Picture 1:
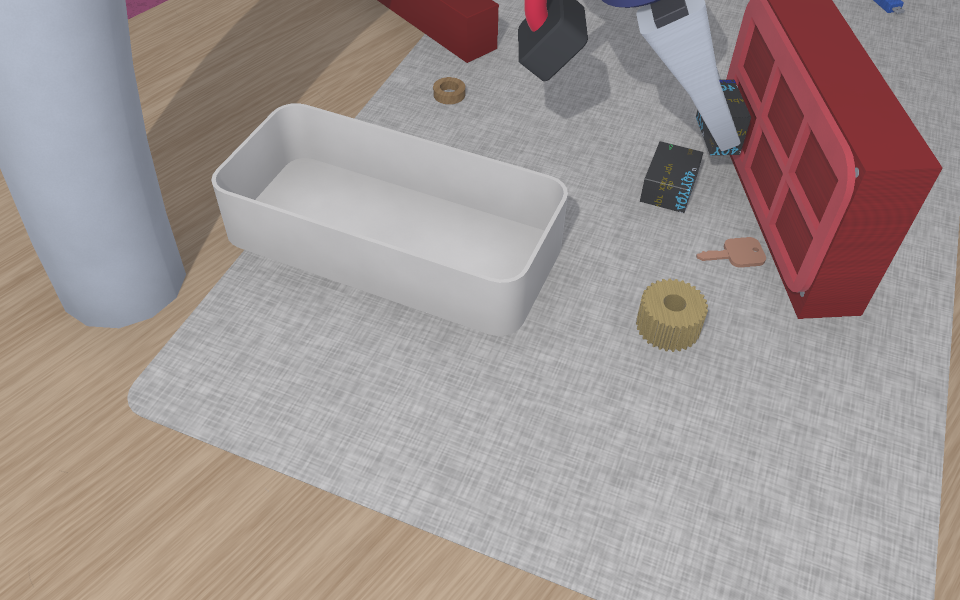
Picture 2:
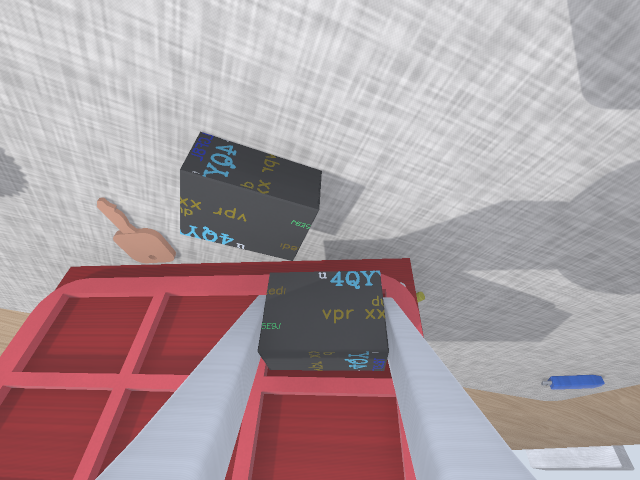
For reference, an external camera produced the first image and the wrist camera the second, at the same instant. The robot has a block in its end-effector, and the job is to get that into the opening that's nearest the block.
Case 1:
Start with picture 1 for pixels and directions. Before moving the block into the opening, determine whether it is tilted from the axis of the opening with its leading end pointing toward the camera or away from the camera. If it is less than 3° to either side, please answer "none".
none
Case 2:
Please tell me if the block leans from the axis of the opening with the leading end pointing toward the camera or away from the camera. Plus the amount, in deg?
Toward, 1°
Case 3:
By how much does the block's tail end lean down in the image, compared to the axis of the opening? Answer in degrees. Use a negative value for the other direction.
-1
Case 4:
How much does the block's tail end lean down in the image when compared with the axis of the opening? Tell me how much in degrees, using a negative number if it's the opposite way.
-1
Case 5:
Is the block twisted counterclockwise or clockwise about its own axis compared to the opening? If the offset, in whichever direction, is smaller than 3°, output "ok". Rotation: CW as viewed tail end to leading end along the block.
ok
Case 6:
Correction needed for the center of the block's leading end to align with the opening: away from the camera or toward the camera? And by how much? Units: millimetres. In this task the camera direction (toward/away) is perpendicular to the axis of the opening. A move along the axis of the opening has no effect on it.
Away, 1.5 mm
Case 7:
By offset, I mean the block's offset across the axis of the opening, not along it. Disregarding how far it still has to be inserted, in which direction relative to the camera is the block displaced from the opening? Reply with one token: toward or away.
toward
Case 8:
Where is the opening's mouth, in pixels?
[738, 117]
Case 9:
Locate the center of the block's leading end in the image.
[737, 116]
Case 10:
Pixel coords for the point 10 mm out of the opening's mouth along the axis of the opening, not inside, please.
[724, 118]
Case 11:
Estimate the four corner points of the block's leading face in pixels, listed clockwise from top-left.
[734, 80], [751, 117], [740, 153], [724, 116]
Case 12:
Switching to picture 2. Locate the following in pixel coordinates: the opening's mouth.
[329, 329]
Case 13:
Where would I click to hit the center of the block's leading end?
[326, 331]
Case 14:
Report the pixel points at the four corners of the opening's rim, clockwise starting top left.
[276, 290], [385, 288], [395, 378], [263, 376]
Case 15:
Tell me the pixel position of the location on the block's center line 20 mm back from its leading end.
[323, 308]
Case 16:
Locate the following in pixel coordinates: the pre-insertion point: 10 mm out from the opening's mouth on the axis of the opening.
[327, 318]
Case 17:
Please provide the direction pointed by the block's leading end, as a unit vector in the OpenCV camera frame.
[0.08, 0.64, 0.77]
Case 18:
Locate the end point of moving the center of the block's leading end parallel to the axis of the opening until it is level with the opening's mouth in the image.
[327, 332]
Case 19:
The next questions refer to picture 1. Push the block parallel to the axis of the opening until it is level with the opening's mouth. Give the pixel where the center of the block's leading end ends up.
[739, 116]
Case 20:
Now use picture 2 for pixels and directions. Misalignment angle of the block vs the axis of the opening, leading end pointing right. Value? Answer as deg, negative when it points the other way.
-1
